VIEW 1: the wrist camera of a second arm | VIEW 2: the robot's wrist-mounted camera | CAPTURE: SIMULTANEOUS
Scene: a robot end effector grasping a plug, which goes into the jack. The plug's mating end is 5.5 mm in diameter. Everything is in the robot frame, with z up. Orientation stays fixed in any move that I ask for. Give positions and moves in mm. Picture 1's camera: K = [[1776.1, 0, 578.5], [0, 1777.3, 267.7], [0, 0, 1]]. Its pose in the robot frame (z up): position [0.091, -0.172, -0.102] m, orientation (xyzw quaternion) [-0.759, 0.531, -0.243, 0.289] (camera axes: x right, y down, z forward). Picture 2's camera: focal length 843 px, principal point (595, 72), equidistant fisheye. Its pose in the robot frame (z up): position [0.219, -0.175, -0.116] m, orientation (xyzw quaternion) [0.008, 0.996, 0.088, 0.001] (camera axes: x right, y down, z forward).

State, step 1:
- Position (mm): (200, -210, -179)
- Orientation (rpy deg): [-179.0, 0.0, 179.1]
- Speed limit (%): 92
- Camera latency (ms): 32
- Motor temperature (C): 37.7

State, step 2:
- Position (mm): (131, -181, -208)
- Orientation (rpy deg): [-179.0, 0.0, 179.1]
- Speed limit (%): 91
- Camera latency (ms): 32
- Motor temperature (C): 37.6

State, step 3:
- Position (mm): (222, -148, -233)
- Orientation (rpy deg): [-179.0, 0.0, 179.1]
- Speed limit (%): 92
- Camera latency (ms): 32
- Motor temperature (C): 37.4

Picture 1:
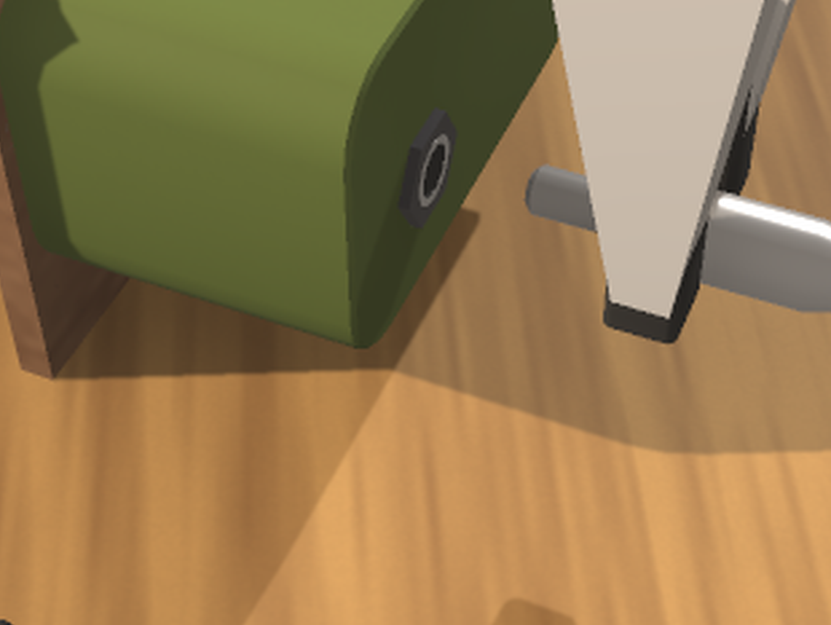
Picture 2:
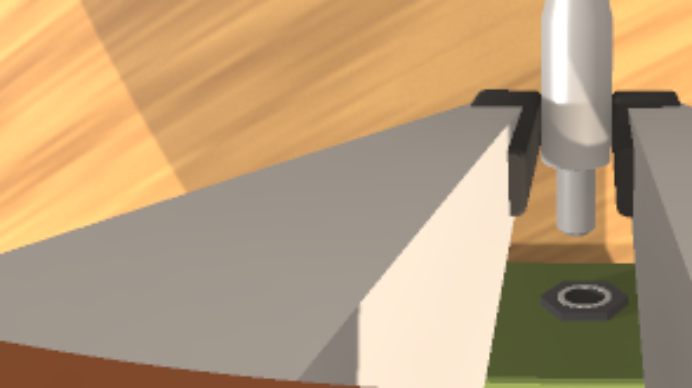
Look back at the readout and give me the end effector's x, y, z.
(222, -148, -233)
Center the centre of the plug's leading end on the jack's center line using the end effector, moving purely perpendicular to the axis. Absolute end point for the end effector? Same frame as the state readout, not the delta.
(221, -148, -233)
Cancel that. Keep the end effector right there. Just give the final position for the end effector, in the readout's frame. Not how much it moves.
(222, -148, -233)
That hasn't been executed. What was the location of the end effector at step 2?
(131, -181, -208)
